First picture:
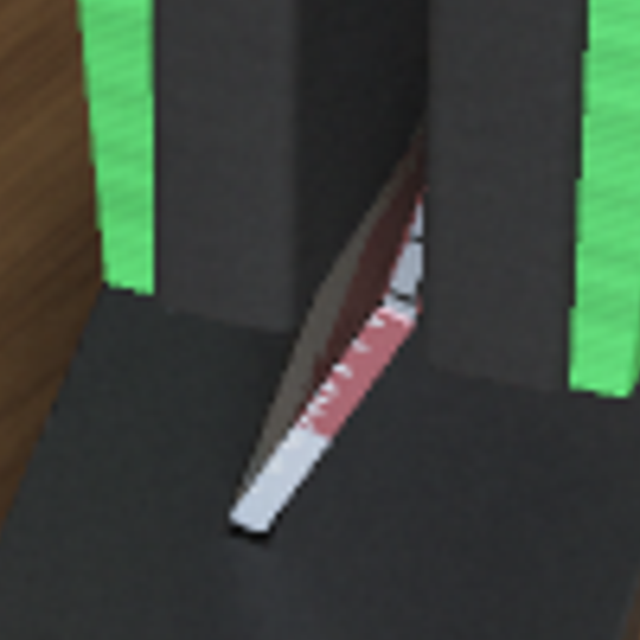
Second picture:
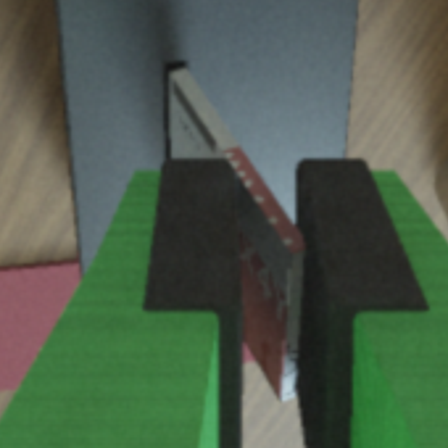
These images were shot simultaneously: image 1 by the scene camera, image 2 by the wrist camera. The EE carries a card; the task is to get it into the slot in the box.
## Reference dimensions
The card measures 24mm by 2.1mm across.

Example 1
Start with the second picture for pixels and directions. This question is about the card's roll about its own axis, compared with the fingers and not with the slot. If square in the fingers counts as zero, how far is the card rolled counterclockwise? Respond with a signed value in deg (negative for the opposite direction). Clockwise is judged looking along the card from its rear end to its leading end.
-0.8

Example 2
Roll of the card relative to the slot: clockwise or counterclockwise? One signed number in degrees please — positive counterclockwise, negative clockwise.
-0.4

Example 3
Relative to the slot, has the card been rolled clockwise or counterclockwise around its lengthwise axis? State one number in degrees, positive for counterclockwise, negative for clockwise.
-0.4

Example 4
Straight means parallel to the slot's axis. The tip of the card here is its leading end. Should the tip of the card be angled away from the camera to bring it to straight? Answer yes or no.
yes

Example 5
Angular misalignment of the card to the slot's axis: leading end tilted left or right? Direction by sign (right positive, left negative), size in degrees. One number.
-14.0
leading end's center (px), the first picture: [312, 351]
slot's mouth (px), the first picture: [312, 357]
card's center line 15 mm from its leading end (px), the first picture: [381, 251]
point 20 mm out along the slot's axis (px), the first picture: [322, 185]
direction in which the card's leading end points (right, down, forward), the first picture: [-0.27, 0.46, 0.85]
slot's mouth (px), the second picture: [176, 141]
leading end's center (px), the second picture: [177, 145]
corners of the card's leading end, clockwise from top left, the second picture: [169, 71], [185, 67], [185, 211], [170, 216]
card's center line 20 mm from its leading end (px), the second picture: [246, 252]
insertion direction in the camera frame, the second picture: [-0.17, -0.58, 0.80]
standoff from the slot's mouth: 0.8 mm
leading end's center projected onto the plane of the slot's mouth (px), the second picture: [176, 141]
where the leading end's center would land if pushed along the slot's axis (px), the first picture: [312, 357]
